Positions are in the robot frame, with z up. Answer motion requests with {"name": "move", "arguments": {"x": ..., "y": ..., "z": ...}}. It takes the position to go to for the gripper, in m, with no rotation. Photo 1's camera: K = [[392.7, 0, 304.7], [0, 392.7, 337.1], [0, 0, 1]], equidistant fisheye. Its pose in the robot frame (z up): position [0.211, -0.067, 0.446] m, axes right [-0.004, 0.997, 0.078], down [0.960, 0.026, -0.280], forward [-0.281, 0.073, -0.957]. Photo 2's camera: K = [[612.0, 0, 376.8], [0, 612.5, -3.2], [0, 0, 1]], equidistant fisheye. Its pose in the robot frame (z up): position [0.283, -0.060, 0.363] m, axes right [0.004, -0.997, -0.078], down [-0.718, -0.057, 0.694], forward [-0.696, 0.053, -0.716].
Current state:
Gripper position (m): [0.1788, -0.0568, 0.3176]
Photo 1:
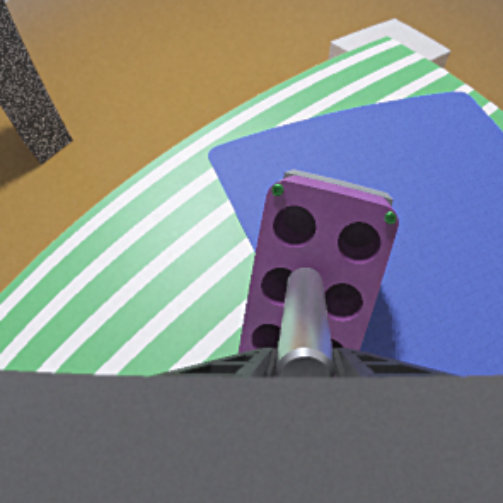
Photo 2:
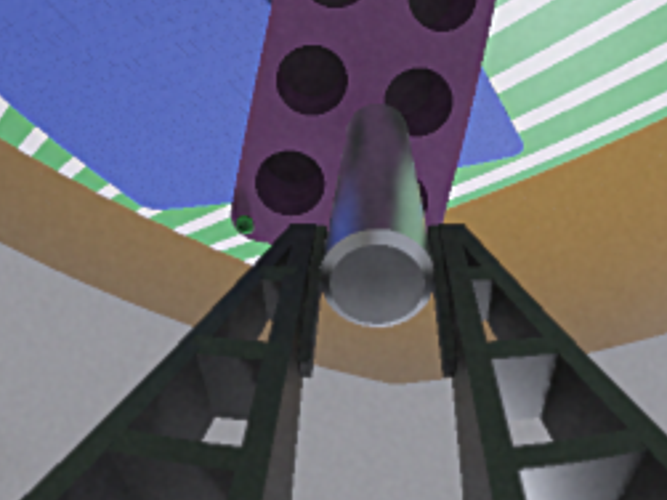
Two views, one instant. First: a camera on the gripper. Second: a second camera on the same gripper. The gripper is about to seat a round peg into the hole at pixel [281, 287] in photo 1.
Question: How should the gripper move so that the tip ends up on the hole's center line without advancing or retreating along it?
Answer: {"name": "move", "arguments": {"x": 0.1825, "y": -0.0708, "z": 0.3109}}

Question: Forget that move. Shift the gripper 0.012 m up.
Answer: {"name": "move", "arguments": {"x": 0.1788, "y": -0.0568, "z": 0.3296}}
